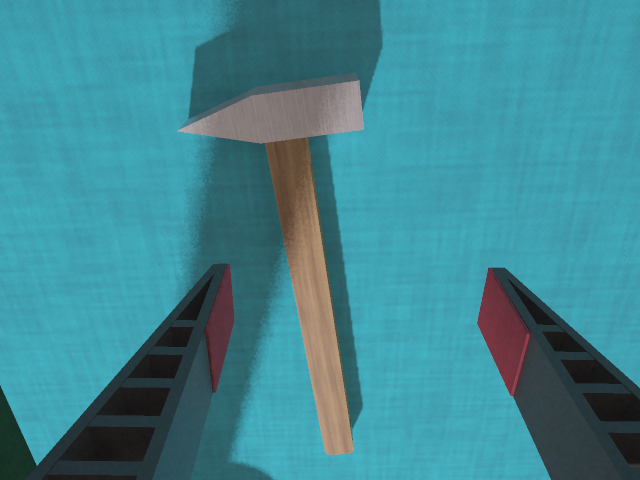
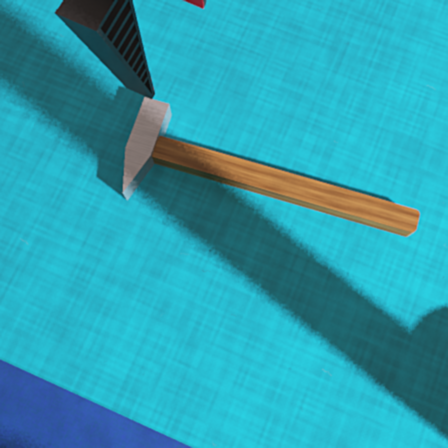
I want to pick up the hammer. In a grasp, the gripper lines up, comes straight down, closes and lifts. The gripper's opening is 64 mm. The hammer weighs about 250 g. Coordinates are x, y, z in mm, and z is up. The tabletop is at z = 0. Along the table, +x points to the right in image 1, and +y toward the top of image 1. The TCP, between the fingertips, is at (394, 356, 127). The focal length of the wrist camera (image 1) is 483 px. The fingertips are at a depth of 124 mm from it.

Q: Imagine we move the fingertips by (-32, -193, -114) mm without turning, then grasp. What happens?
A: A finger hits the hammer on the way in.
